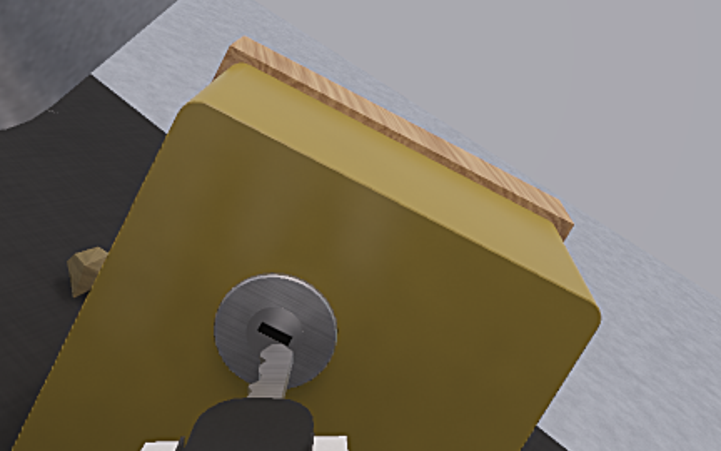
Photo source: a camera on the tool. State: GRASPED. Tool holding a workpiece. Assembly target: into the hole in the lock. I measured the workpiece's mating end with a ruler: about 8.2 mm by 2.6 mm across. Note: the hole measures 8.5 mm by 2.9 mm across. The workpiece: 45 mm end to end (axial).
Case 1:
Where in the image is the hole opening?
[274, 334]

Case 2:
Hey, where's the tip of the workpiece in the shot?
[277, 349]

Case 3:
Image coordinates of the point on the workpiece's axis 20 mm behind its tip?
[262, 402]

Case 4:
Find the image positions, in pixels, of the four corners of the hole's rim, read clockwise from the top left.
[262, 321], [292, 336], [287, 346], [256, 331]

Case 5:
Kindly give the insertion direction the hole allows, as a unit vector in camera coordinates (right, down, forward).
[0.03, -0.16, 0.99]

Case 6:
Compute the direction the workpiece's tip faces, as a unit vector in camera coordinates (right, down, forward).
[0.03, -0.16, 0.99]

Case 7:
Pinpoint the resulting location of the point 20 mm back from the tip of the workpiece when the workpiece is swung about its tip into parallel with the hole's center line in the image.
[262, 402]

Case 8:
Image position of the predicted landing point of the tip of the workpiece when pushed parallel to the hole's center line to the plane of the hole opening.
[279, 341]

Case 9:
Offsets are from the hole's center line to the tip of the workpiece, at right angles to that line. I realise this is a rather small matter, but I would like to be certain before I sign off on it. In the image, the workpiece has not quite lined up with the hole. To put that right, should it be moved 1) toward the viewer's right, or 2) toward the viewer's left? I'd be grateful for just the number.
2

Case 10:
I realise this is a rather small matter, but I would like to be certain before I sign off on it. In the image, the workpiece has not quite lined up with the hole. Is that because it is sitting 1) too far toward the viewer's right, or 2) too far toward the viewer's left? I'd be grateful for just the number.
1

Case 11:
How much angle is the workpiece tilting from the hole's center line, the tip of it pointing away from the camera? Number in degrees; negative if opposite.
0

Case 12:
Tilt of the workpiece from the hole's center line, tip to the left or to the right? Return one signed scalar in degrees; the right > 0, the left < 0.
0

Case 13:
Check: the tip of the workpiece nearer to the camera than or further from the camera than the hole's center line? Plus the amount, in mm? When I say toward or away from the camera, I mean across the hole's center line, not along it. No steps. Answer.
1.5 mm further

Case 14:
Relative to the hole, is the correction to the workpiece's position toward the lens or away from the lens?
Toward the lens

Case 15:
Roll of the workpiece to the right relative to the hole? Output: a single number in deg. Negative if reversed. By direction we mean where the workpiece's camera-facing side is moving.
-28
